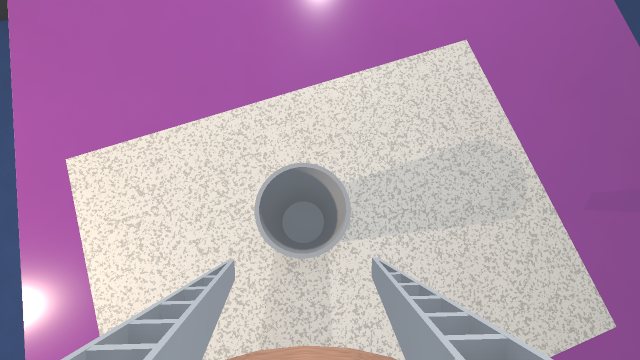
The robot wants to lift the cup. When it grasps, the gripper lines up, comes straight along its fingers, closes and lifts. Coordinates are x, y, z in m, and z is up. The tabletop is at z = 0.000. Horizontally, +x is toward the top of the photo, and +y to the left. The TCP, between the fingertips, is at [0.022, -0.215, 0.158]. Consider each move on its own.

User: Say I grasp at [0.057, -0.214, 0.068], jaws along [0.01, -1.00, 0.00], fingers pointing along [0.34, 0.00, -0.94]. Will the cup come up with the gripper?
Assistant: Yes

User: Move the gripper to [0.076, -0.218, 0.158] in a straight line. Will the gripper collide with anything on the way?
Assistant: No.

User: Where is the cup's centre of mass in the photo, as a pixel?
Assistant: [303, 217]

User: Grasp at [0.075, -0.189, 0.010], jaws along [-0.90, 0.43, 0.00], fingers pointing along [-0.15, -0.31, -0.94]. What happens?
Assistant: A finger catches its edge, and pushes it aside.

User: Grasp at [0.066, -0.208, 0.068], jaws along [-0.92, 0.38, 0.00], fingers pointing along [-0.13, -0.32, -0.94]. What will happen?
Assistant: It's held firmly, and lifts cleanly.

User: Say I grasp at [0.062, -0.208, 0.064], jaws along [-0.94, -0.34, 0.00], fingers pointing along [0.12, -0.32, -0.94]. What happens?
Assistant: It's held firmly, and lifts cleanly.

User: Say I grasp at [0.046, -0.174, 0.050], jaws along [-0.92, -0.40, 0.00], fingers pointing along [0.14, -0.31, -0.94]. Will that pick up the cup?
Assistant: No.

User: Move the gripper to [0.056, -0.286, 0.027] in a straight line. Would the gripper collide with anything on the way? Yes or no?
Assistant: Yes

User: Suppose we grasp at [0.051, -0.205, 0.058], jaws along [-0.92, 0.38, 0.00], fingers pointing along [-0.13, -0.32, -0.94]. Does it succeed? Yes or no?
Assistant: No

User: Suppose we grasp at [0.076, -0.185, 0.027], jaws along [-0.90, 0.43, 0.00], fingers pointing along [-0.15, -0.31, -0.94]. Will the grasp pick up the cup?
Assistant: No

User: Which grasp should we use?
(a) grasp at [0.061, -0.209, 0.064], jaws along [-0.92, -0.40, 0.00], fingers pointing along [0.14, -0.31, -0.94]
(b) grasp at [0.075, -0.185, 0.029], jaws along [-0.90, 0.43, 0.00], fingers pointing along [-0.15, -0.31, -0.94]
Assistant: (a)

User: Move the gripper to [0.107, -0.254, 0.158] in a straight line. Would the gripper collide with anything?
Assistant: No

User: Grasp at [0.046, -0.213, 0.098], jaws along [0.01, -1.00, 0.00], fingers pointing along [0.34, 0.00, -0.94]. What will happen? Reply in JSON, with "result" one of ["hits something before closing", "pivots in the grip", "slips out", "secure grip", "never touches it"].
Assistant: {"result": "secure grip"}

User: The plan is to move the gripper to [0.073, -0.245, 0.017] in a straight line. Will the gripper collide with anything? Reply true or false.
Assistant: true
